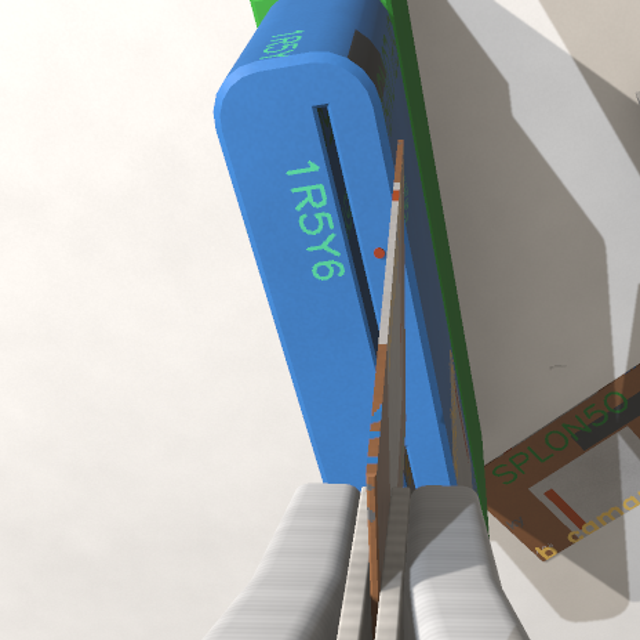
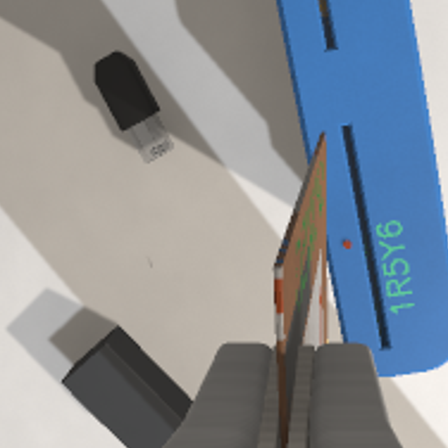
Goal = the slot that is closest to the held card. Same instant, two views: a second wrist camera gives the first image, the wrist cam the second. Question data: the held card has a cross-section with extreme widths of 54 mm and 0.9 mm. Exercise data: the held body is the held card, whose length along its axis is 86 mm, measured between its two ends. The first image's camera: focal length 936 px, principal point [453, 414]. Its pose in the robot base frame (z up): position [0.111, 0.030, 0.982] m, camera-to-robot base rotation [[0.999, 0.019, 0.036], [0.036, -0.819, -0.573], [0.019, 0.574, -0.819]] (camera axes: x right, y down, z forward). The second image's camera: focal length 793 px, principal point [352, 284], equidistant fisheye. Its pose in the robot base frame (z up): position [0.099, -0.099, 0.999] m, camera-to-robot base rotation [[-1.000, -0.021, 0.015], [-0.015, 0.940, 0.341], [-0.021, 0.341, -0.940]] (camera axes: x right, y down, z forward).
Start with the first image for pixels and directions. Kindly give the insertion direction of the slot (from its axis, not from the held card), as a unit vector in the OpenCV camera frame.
[-0.02, -0.57, 0.82]

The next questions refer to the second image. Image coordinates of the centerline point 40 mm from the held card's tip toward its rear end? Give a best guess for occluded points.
[312, 327]

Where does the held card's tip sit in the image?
[324, 253]

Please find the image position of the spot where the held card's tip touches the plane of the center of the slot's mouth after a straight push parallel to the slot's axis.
[327, 237]

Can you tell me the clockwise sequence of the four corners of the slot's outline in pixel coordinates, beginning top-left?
[341, 129], [349, 127], [388, 344], [381, 345]

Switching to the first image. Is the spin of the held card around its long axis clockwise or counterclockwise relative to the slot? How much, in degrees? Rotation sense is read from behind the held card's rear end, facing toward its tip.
Clockwise, 10°

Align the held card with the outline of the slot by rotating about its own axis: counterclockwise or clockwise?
Counterclockwise

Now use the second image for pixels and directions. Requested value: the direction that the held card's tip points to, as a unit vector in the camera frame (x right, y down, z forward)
[0.02, -0.35, 0.94]

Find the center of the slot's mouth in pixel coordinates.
[366, 241]

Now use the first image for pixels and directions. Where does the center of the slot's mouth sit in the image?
[356, 256]

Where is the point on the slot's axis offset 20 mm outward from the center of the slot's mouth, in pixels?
[348, 308]

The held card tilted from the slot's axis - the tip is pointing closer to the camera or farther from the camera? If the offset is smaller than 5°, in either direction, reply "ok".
ok

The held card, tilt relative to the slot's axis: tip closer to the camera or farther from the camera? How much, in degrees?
Farther, 1°

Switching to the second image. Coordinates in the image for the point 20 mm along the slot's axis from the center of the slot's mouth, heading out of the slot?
[365, 269]

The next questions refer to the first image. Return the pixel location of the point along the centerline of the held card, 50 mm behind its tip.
[391, 467]

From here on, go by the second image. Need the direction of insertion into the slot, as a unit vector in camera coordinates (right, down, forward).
[0.02, -0.34, 0.94]

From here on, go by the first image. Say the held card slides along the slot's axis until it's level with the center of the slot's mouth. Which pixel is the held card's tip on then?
[404, 260]

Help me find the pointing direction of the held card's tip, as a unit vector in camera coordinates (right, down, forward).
[-0.02, -0.57, 0.82]

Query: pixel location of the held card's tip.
[402, 292]
